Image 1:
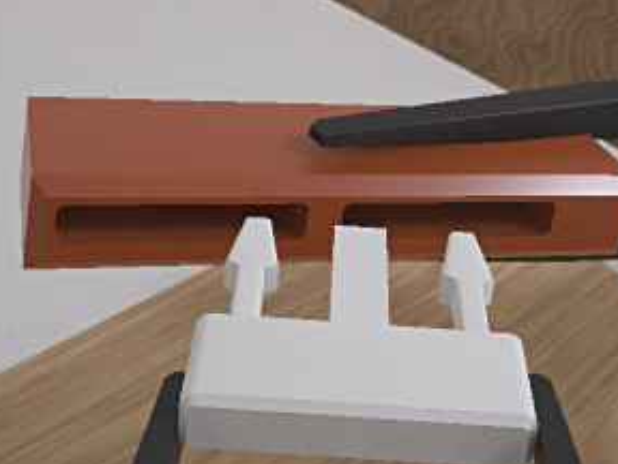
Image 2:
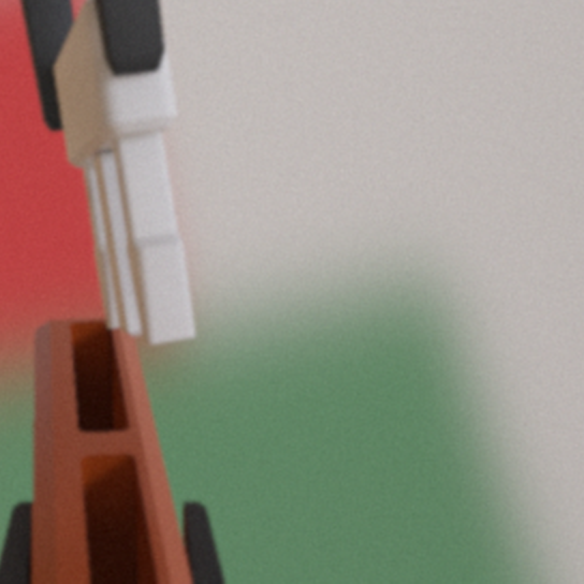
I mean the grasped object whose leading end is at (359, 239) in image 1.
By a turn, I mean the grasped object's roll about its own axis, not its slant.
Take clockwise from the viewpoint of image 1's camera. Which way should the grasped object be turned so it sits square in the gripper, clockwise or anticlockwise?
Anticlockwise
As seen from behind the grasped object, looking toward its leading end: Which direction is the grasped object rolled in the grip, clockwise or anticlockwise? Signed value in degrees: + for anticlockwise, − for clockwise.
-4
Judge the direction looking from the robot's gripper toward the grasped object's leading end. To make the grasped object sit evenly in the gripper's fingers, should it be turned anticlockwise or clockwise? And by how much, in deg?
4° anticlockwise
